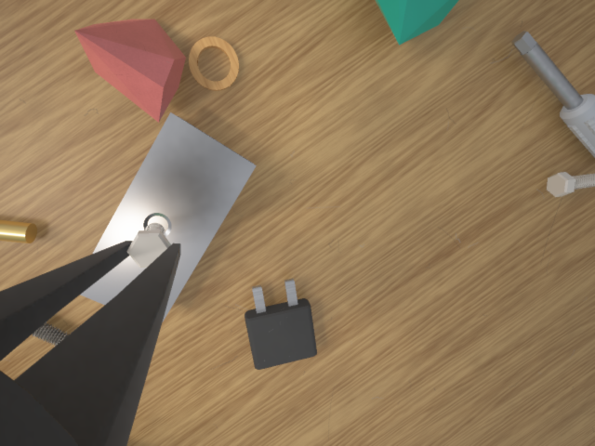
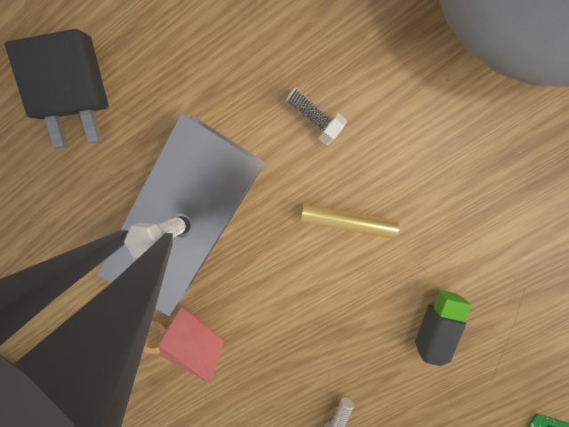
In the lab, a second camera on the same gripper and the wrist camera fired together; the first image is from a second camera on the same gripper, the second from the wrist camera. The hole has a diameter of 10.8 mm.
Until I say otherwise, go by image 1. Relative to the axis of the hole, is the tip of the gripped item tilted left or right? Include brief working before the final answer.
Tip at (155, 231)
30 mm back along its center line: (150, 248)
If it were straight, that would be at (139, 248)
The difference has a component of 10.1 px right
At about 2.37 px/mm, that's 10.1 / 2.37 = 4.3 mm
Its tail end leans asin(4.3 / 30) = 8° that way, so its tip points left
Answer: Left
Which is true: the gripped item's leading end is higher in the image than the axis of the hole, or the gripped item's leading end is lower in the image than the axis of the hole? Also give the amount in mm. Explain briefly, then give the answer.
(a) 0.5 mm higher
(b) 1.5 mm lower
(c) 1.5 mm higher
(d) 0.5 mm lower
Tip at (155, 231), hole at (157, 225)
Gap along the axis ≈ 5.4 mm
Pushed straight in, it lands at (157, 228)
Its miss has a component of 2.7 px toward the bottom of the picture
Scale that way ≈ 1.76 px/mm
Offset = 2.7 / 1.76 = 1.5 mm
Answer: b
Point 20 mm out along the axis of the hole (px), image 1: (148, 235)
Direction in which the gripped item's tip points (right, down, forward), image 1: [-0.32, -0.24, 0.92]
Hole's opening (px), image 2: (181, 225)
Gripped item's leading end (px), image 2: (177, 225)
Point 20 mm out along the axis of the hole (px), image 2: (167, 235)
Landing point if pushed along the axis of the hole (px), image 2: (181, 223)
